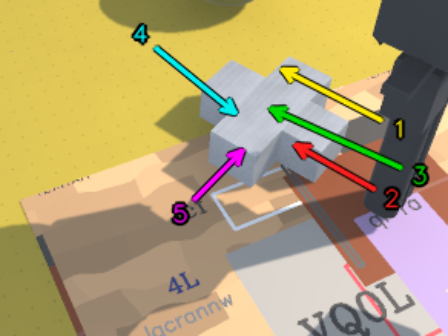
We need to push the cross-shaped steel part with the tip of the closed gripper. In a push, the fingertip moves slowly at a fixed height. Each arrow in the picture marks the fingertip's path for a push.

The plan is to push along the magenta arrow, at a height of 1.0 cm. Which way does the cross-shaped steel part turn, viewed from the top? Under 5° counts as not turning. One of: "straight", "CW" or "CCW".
straight
